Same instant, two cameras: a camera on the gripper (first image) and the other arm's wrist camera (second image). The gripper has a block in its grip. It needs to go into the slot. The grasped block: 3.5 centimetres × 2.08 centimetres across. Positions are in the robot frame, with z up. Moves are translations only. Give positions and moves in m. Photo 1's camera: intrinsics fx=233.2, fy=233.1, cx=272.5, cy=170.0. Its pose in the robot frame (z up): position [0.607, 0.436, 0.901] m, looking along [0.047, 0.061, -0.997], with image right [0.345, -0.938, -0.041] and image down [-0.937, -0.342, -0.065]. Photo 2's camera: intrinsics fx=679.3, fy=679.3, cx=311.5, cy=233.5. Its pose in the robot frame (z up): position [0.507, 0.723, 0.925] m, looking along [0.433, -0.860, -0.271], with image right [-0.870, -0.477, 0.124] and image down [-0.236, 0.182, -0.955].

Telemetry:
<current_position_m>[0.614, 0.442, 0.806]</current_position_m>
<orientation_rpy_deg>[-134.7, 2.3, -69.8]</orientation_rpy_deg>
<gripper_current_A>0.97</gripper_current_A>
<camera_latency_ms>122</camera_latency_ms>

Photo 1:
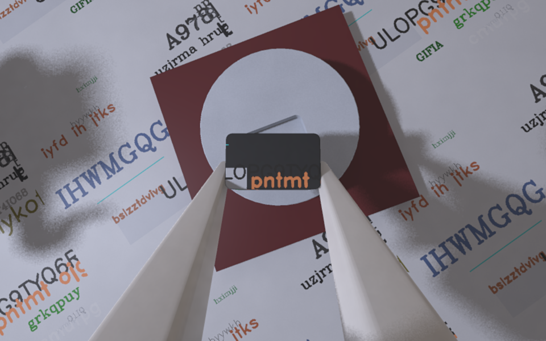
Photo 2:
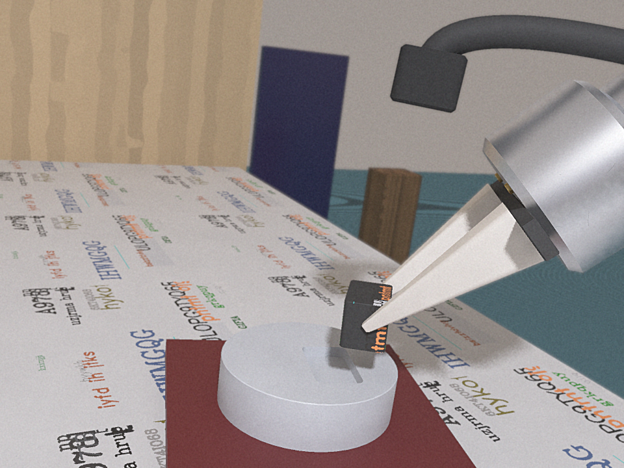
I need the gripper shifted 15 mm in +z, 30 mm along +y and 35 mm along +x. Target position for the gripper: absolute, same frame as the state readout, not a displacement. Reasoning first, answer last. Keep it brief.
Now at [0.614, 0.442, 0.806]
Move by [0.035, 0.030, 0.015]
x: 0.614 + 0.035 = 0.649
y: 0.442 + 0.030 = 0.472
z: 0.806 + 0.015 = 0.821
So: [0.649, 0.472, 0.821]

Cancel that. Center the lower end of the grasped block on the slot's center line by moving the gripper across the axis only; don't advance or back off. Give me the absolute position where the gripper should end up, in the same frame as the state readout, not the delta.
[0.627, 0.446, 0.806]
